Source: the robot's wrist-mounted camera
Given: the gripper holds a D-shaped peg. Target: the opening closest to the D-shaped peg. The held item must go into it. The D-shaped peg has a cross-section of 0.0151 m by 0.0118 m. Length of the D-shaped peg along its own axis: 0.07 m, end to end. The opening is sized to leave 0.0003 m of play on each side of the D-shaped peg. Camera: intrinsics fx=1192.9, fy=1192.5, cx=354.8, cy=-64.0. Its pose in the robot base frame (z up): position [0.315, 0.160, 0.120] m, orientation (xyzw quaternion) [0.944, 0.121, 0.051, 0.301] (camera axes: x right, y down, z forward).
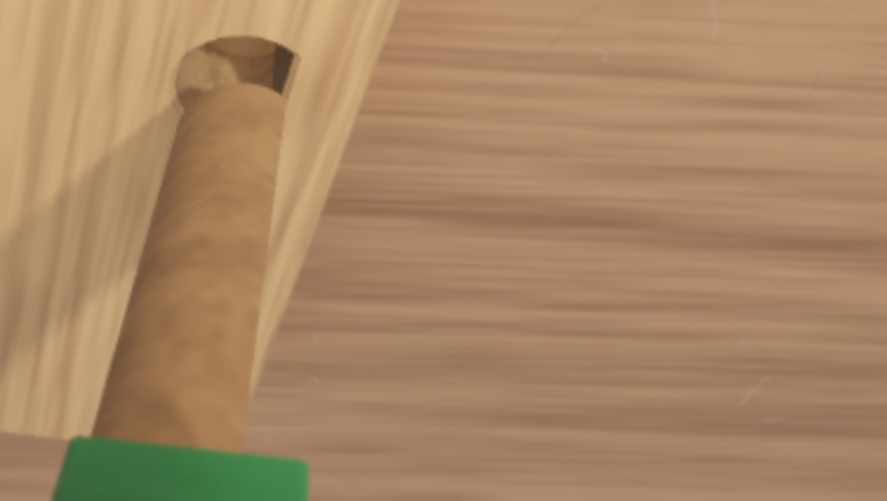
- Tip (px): x=243, y=140
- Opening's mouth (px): x=243, y=91
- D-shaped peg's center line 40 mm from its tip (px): x=194, y=406
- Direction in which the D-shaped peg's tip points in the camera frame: [0.01, -0.39, 0.92]
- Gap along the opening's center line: 5.4 mm
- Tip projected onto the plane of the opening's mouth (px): x=245, y=107
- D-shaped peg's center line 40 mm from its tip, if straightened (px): x=217, y=477
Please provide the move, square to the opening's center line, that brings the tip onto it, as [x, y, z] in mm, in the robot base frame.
[-0.8, 2.3, 0.0]
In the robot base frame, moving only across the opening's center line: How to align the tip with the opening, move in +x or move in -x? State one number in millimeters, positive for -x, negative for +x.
0.8
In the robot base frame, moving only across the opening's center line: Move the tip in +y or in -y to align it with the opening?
+y
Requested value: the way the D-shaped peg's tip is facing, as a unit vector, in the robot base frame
[0.09, -0.20, -0.97]
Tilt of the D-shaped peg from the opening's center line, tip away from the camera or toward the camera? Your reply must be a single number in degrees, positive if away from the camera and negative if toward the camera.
12
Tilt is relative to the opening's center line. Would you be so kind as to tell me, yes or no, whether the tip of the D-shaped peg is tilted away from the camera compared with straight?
Yes
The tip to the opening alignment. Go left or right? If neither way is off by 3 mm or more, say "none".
none
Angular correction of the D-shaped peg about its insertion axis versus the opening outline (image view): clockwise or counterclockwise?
clockwise
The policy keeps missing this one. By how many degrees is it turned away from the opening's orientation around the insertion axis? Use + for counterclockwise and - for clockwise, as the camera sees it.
7°
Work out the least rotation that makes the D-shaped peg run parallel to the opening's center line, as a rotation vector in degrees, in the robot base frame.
[12, 5, 0]
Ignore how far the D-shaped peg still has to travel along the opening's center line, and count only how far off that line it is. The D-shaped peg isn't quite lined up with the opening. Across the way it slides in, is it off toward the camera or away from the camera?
away
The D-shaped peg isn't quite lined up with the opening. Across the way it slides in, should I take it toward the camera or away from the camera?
toward
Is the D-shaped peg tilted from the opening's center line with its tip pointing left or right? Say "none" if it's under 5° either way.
none
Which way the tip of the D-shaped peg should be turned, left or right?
It should be turned to the left.
